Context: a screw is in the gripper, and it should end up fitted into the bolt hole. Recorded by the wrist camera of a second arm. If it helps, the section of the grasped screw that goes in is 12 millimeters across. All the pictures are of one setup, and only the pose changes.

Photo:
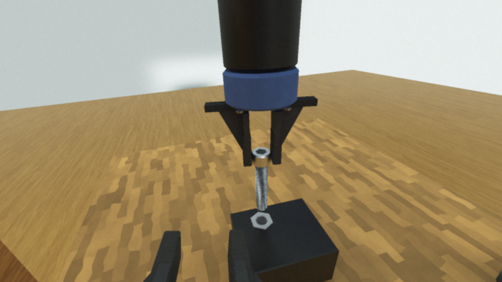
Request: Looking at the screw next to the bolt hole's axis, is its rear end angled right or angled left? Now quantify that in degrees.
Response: 0 degrees

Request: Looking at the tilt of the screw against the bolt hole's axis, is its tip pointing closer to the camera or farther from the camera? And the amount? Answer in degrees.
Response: 0 degrees
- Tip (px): (261, 206)
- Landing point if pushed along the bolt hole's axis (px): (261, 218)

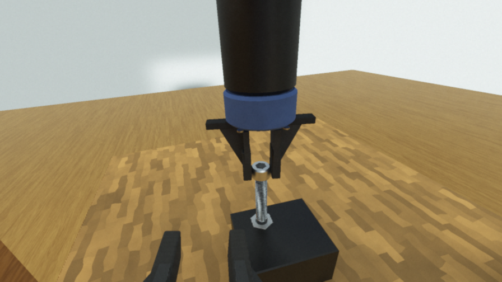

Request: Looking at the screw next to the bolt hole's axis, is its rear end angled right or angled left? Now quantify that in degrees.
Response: 0 degrees

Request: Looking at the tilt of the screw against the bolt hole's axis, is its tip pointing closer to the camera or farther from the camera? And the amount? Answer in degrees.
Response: 0 degrees
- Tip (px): (261, 217)
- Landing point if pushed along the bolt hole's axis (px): (261, 219)

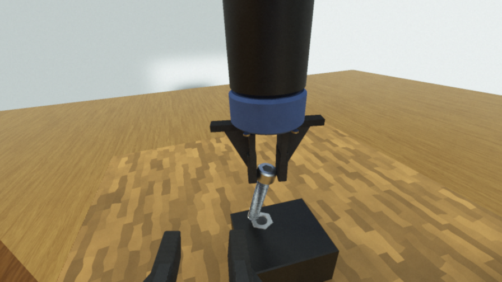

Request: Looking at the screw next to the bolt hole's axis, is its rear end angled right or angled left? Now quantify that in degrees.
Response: 13 degrees right

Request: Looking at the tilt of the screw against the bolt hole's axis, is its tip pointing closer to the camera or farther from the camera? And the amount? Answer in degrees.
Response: 5 degrees farther
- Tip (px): (252, 216)
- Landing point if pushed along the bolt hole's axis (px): (252, 220)

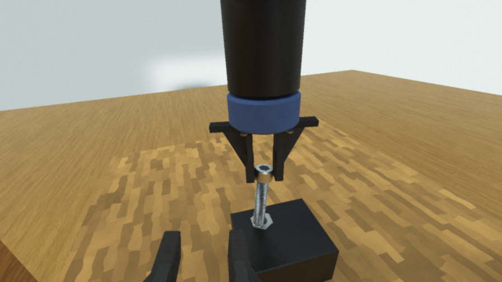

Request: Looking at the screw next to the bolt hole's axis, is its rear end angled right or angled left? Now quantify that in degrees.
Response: 6 degrees right

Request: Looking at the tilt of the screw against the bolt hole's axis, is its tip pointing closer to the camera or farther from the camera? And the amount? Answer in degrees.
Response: 5 degrees closer
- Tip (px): (258, 223)
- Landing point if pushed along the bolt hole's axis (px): (258, 224)

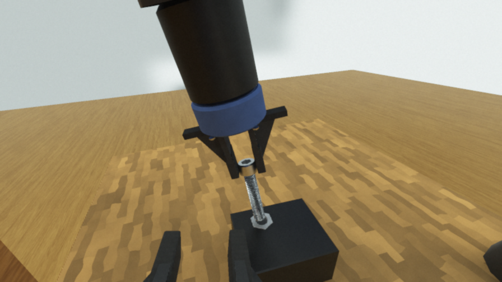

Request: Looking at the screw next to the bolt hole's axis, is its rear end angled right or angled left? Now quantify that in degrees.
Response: 10 degrees left

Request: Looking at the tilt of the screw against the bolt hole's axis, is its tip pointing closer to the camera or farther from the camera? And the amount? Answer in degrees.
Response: 8 degrees closer
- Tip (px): (259, 217)
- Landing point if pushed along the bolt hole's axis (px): (259, 220)

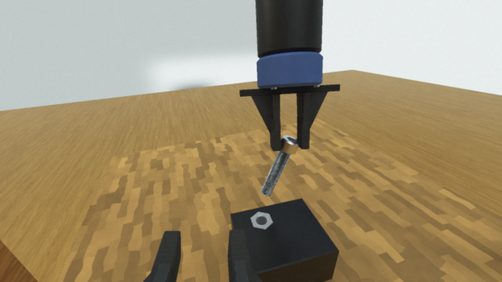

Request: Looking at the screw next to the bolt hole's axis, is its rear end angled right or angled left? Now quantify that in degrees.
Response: 21 degrees right

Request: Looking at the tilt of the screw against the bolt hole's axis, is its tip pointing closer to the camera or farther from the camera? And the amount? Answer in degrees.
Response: 3 degrees closer
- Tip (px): (265, 192)
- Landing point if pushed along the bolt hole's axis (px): (265, 210)

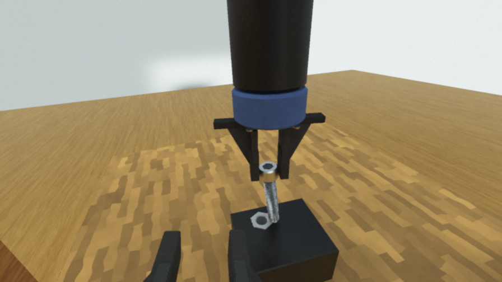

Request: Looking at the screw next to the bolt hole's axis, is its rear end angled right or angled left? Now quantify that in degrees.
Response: 6 degrees left

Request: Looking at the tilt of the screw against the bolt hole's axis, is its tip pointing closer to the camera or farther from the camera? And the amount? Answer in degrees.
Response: 1 degree farther
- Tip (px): (273, 218)
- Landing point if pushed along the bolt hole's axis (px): (273, 221)

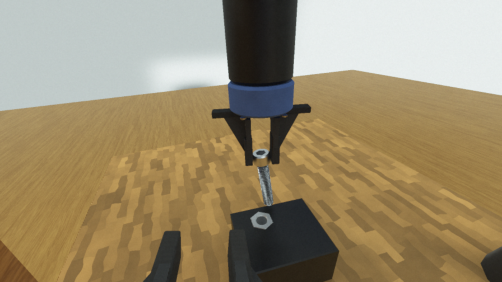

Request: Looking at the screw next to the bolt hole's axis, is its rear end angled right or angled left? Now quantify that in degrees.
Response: 7 degrees left

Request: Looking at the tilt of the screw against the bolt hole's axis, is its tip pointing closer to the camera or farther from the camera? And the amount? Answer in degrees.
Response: 0 degrees
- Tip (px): (268, 202)
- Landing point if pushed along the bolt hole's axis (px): (268, 205)
